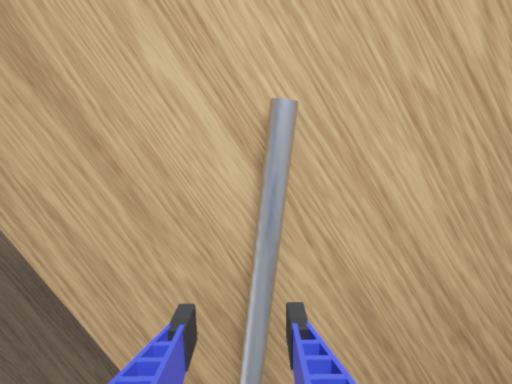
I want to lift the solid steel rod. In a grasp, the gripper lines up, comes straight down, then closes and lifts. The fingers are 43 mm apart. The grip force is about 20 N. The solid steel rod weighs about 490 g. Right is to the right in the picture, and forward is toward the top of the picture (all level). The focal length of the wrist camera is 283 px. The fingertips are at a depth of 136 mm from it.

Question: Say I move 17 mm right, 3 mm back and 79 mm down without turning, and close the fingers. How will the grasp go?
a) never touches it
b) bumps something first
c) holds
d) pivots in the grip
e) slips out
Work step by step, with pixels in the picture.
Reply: Open fingertips: (242, 260) and (298, 259)
Their height above the table: 7 mm
Way in: clear.
The fingers overlap it by 12 mm from their tips.
Width at the pads: 20 mm
Once gripped, the pads press on it about 5° from head-on.
Weight: about 490 g
Center of mass: (266, 253), 6 mm horizontally from the middle of where it's gripped
The pads can hold that.
Answer: c
